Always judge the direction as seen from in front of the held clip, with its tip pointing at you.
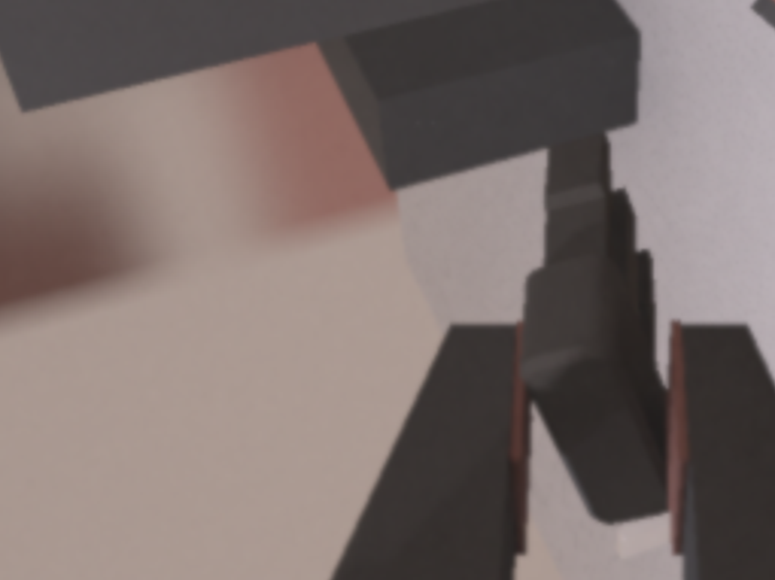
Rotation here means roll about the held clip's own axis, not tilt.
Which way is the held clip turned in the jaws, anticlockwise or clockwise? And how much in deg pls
clockwise, 17°
